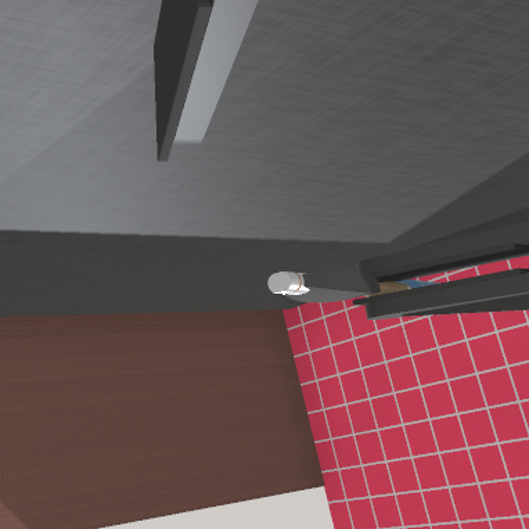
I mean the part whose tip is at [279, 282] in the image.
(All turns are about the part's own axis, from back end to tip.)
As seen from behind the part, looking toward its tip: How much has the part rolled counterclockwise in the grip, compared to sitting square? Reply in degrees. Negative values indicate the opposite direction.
-1
